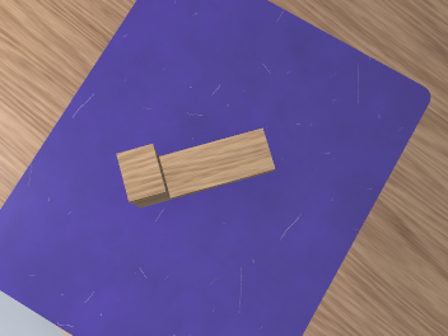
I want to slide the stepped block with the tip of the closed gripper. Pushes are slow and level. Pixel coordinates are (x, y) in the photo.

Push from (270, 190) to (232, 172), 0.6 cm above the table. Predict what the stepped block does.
It slides, and turns counterclockwise by about 20° (seen from above).

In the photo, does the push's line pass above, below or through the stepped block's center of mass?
Above it

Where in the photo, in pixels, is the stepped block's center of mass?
(178, 172)

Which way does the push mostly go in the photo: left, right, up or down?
left
